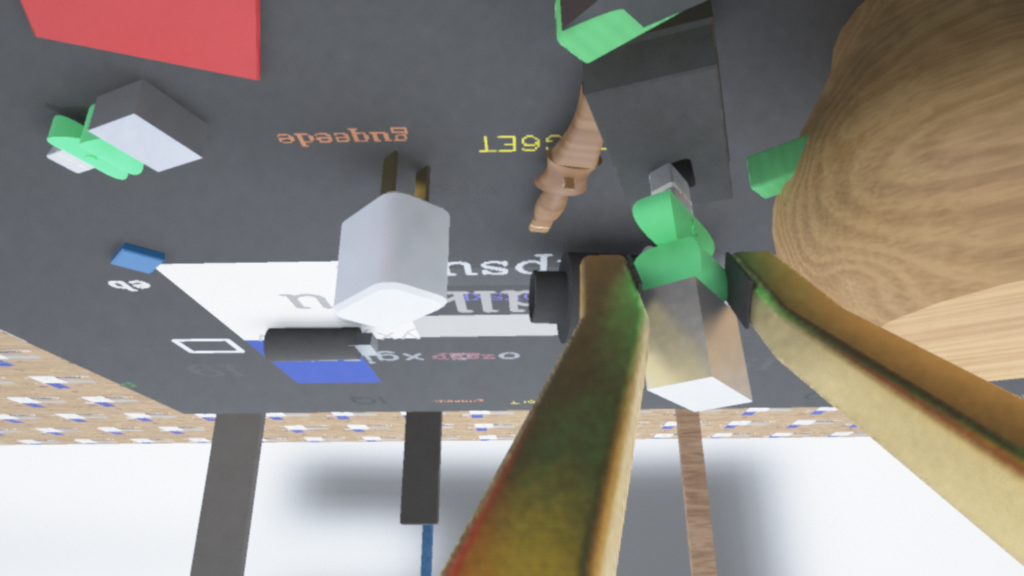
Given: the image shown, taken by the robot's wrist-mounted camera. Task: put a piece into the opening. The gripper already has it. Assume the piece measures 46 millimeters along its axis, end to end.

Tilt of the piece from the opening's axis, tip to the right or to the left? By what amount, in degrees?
Left, 3°
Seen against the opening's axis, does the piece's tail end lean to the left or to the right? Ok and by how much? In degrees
Right, 3°
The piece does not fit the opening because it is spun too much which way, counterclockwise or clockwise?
counterclockwise
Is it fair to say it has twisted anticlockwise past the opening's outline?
Yes
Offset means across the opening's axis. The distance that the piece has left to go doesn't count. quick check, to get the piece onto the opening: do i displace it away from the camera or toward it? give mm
away from the camera, 0.7 mm
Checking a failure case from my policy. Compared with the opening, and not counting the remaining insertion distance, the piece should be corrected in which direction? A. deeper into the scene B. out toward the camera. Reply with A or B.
A
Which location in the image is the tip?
[667, 177]
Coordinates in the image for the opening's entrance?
[677, 175]
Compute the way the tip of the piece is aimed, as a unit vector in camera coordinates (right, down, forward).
[-0.05, -0.92, 0.40]
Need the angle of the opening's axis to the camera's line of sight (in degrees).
59°
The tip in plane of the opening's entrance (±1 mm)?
Yes
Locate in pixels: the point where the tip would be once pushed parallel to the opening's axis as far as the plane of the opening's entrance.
[667, 175]
